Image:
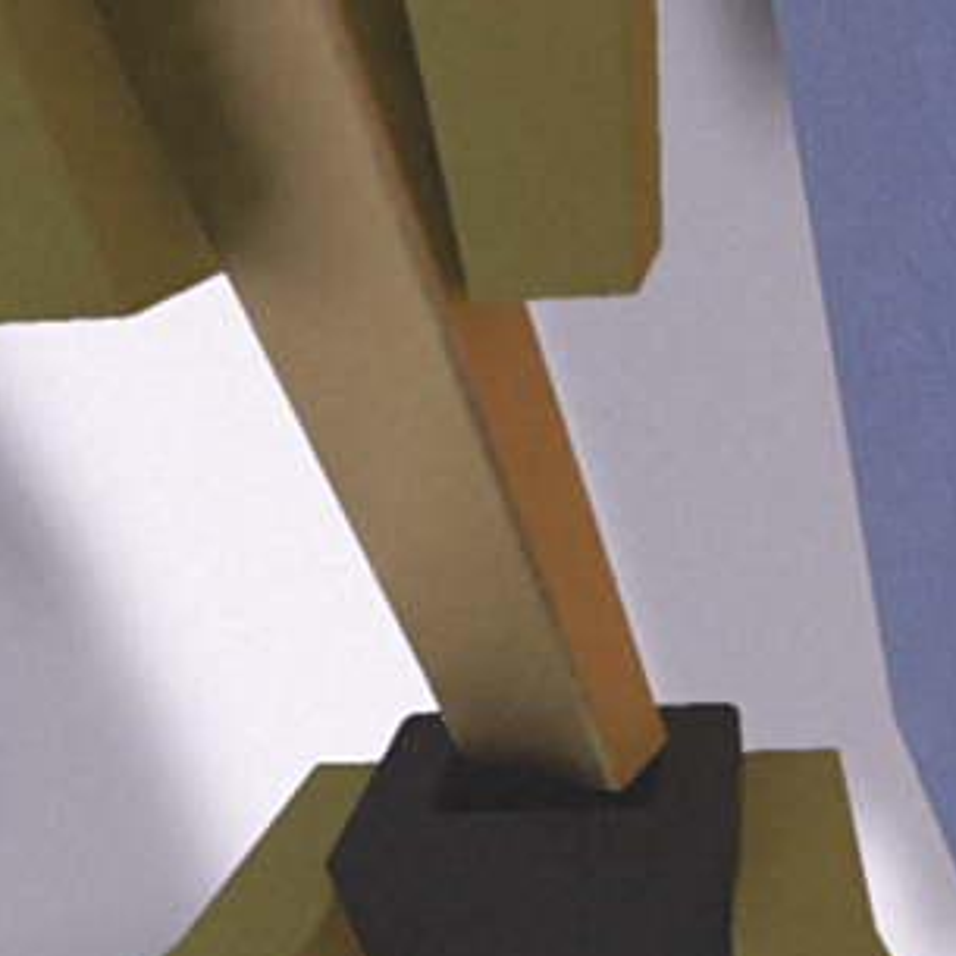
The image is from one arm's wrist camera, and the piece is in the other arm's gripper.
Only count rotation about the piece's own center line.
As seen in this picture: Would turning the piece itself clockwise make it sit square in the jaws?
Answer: no
